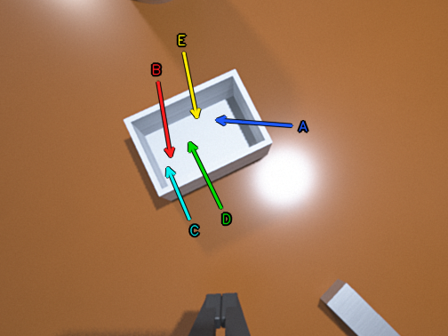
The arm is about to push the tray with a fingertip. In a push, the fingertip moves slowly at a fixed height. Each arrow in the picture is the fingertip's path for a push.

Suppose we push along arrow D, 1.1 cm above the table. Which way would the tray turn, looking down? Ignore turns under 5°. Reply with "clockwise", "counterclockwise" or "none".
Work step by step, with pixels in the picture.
The push goes from [221, 207] to [189, 143].
In the picture, it goes mostly up.
The center of mass is at [202, 140].
The push's line passes left of the center of mass.
Pushing up, left of the center of mass, turns it clockwise.
Answer: clockwise
